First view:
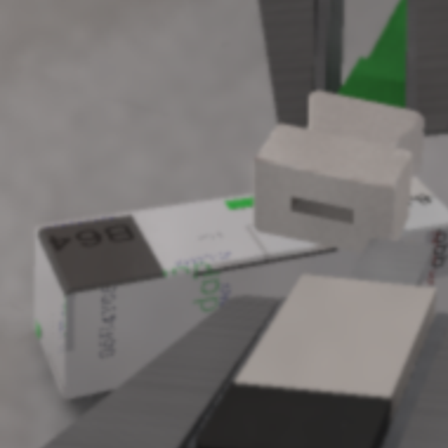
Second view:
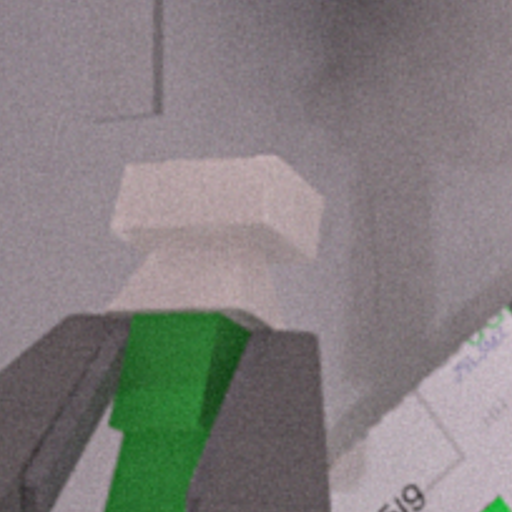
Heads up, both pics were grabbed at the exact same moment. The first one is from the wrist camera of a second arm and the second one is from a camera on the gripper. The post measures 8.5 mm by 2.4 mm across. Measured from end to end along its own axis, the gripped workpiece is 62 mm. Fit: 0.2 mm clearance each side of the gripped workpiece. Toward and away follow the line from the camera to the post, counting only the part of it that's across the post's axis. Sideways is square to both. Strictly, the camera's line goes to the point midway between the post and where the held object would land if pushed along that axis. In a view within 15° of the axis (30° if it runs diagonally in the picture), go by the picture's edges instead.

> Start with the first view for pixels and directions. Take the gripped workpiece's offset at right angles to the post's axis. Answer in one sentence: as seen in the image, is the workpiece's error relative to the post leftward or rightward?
Its error is leftward.

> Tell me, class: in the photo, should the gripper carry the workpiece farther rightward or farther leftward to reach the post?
It should carry it farther rightward.

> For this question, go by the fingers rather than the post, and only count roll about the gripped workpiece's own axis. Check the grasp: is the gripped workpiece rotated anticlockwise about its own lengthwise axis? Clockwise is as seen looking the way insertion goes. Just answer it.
Yes

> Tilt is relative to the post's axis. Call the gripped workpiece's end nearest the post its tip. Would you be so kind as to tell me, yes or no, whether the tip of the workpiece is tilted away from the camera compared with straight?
Yes

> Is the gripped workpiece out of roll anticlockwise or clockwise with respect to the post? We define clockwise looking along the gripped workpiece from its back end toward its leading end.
Anticlockwise

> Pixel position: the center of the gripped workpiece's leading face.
(322, 210)

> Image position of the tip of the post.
(401, 249)

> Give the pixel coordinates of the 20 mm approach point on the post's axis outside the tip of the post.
(432, 189)

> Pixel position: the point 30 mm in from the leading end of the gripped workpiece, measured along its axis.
(392, 88)

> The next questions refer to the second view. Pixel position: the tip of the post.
(125, 118)

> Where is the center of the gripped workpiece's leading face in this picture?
(227, 180)

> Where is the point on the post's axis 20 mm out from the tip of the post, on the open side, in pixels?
(124, 283)

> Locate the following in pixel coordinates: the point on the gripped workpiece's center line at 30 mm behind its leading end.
(174, 436)

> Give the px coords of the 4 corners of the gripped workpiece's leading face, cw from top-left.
(123, 162), (278, 153), (327, 198), (181, 205)

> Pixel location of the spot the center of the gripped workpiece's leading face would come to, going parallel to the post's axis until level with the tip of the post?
(226, 105)

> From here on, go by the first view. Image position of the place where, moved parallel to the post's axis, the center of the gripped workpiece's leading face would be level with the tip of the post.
(303, 239)

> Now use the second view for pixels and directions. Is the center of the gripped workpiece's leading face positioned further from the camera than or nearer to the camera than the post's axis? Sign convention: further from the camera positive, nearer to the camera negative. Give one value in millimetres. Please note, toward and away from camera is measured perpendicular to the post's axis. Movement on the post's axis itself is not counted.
-5.8
